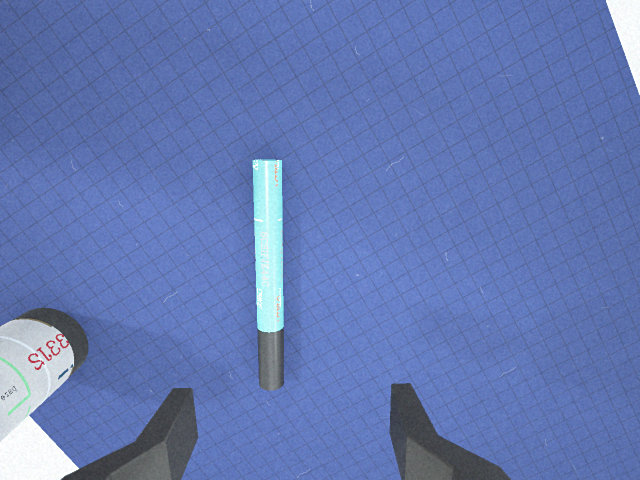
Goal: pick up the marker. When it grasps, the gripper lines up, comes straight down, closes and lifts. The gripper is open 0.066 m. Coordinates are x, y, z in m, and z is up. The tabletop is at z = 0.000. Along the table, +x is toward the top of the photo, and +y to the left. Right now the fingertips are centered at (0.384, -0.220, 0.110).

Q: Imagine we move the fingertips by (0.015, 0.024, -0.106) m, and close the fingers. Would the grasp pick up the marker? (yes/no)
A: yes

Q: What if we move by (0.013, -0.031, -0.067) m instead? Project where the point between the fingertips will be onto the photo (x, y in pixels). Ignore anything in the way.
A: (362, 297)

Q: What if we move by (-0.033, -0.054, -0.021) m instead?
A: (428, 445)

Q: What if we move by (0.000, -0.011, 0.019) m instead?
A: (327, 456)

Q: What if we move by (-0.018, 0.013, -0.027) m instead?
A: (267, 404)
